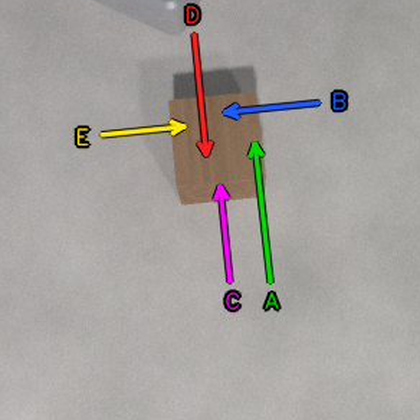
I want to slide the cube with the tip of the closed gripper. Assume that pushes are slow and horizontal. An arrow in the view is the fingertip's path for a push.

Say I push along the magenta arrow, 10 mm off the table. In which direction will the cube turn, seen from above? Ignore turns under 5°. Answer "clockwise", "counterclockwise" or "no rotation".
no rotation
